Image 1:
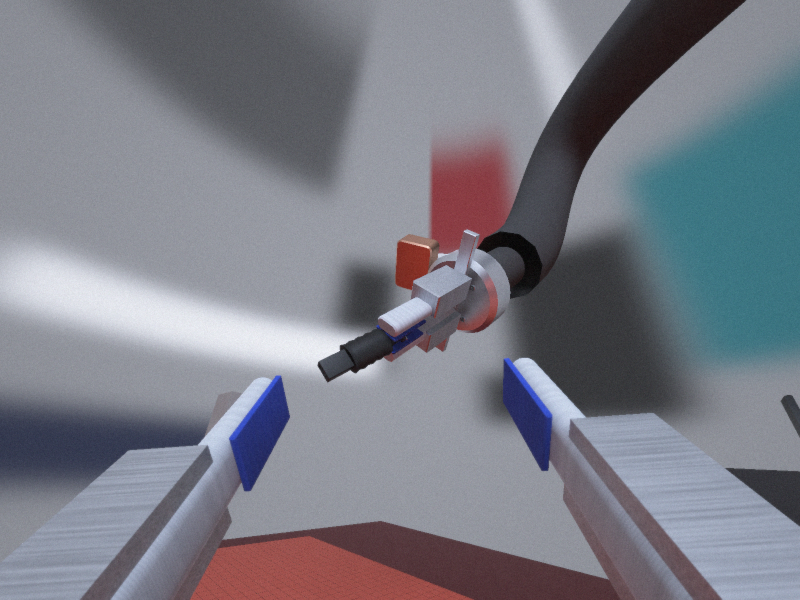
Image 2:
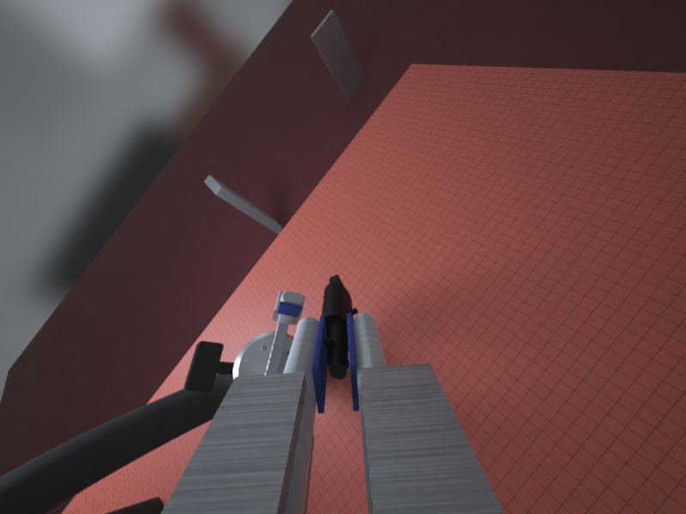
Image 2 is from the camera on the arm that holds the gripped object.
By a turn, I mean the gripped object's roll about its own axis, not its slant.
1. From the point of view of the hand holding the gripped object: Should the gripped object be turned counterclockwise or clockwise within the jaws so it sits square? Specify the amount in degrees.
21.2 degrees clockwise

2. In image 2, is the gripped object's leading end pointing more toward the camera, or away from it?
Away

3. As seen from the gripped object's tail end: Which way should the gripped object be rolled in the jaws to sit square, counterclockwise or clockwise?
Clockwise

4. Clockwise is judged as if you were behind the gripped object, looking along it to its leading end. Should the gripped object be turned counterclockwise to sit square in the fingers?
No

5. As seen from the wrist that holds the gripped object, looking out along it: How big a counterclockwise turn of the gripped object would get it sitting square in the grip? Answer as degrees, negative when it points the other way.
-21.2
